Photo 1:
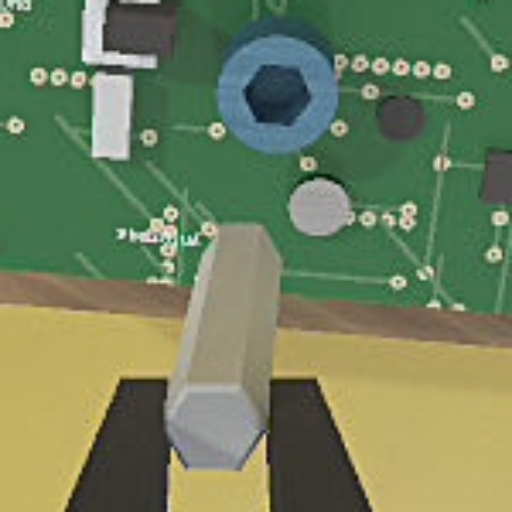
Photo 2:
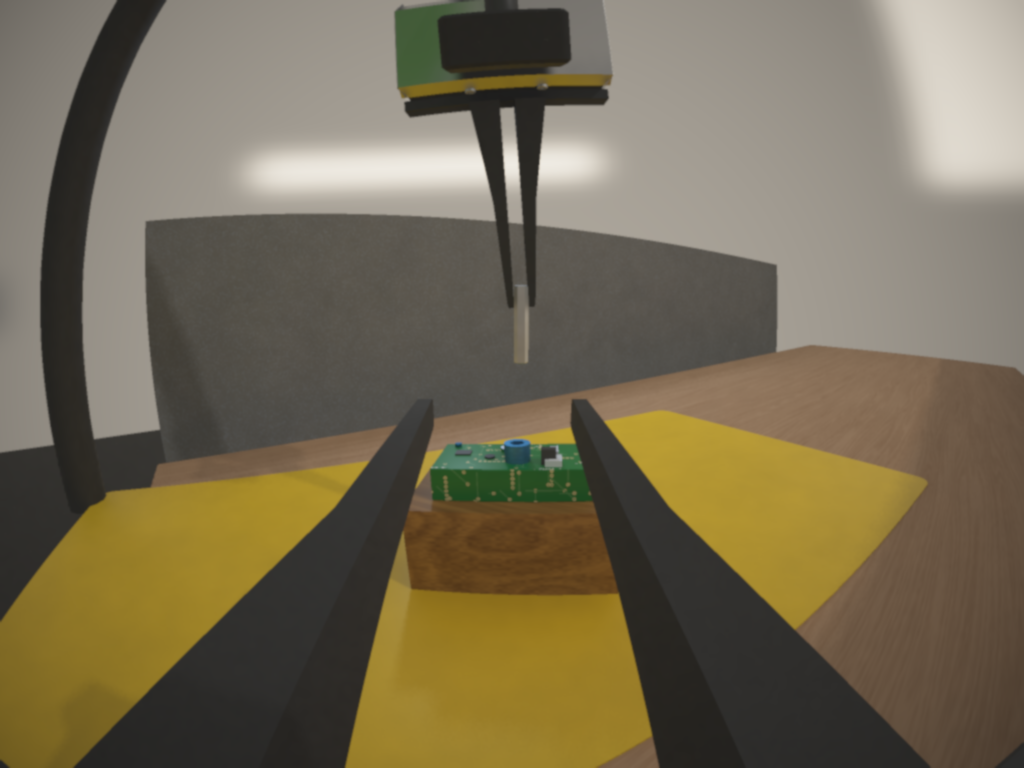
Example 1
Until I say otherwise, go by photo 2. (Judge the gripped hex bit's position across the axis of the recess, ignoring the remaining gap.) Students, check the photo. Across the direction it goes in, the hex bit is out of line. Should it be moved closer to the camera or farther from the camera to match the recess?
Closer
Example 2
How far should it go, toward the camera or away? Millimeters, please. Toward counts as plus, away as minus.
+2 mm
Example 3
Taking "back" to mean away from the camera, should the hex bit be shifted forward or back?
forward
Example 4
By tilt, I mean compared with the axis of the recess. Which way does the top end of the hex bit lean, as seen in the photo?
Right
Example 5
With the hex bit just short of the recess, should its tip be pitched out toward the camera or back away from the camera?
Out toward the camera
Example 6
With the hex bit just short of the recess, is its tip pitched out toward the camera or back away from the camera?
Back away from the camera
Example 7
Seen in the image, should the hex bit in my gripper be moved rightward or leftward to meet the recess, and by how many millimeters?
Leftward, 3 mm
